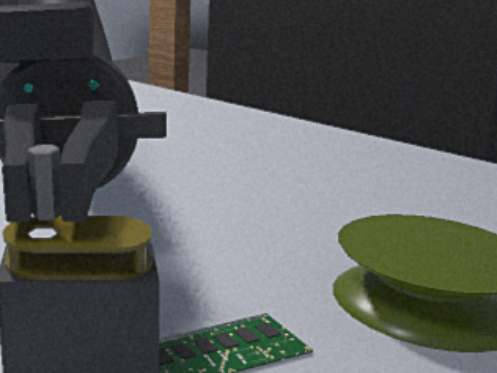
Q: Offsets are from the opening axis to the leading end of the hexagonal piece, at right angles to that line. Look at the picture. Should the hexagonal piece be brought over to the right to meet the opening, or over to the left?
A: left

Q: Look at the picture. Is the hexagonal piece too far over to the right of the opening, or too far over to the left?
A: right

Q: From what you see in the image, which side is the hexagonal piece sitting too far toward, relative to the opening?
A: The right

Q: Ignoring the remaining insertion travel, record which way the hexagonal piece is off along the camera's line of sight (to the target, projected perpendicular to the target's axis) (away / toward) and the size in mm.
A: Toward, 4.0 mm
